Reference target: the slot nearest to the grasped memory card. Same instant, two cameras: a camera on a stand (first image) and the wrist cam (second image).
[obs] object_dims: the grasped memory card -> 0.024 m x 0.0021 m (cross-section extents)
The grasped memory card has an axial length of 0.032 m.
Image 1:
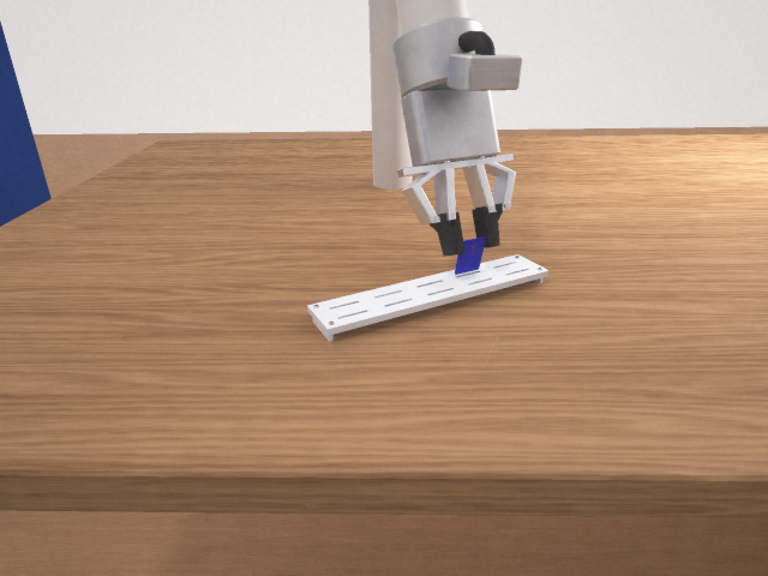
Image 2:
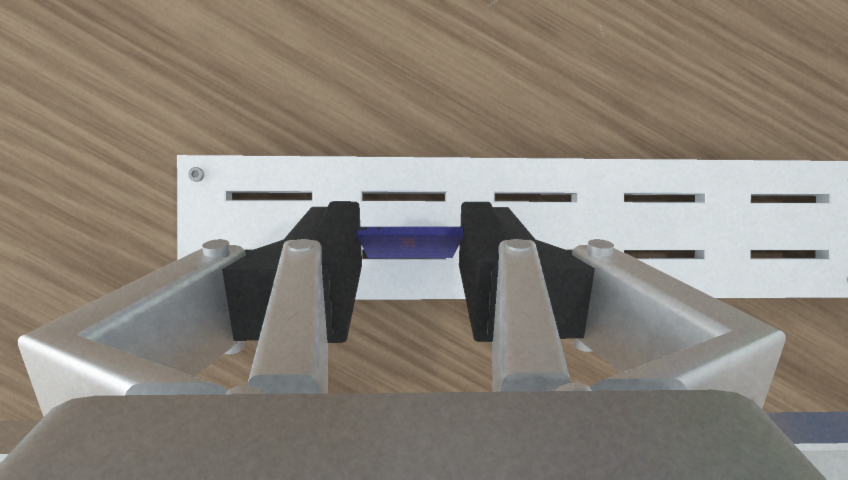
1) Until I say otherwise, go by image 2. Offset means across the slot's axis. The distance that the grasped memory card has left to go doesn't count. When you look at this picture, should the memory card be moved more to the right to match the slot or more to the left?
left
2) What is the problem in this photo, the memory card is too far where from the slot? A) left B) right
B
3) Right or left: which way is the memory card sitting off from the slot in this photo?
right
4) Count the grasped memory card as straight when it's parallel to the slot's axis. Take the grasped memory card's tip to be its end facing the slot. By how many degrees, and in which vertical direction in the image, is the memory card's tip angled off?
11° down
